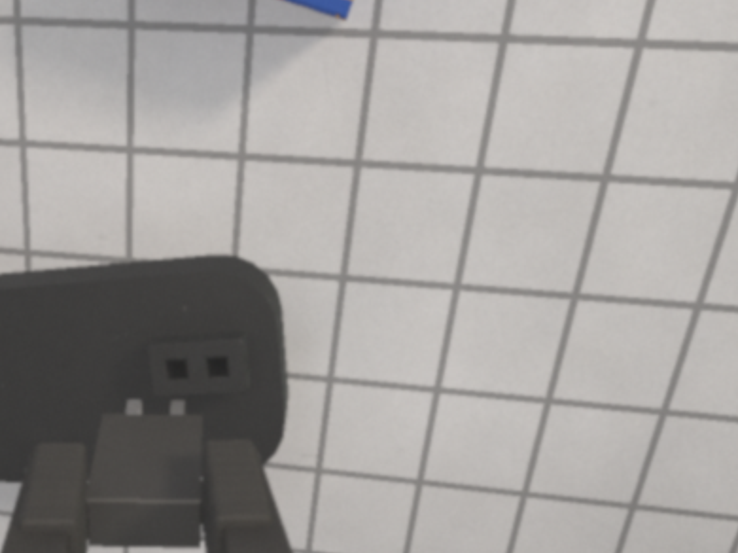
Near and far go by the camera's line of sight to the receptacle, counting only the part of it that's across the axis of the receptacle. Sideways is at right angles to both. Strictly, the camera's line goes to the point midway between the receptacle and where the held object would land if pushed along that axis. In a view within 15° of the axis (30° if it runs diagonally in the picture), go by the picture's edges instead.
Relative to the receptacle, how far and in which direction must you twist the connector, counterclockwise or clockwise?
Twist it 8° counterclockwise.
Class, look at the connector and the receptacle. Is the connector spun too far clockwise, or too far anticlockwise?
clockwise
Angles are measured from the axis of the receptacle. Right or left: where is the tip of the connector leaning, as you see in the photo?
left
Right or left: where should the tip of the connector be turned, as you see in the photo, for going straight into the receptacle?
right
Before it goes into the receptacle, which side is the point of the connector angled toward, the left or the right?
It's angled toward the left.
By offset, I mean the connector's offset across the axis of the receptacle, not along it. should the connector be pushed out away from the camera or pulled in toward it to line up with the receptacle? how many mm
pulled in toward the camera, 6 mm
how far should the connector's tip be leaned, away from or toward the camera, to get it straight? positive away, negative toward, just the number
+2°
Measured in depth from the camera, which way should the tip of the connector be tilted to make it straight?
Away from the camera
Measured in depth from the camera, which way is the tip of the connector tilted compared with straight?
Toward the camera
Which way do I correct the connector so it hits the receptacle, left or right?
right
